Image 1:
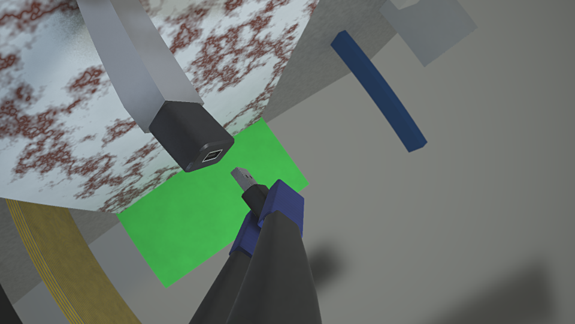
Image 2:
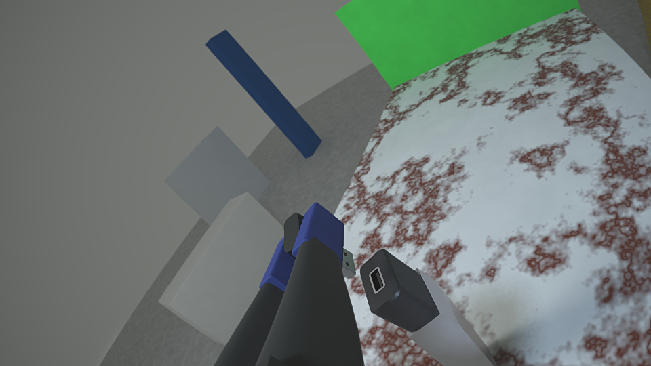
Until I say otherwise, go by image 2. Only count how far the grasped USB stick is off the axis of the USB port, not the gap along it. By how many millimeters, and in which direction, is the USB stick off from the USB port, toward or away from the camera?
4.1 mm away from the camera
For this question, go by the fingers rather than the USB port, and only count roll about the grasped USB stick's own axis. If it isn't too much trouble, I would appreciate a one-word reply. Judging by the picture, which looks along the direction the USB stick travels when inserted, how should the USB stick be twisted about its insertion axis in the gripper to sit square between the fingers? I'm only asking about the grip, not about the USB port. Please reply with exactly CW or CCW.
CCW
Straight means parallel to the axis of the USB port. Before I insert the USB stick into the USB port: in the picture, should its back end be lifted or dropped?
Lifted
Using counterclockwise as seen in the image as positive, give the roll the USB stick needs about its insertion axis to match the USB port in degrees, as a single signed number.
11
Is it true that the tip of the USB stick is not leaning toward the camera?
Yes
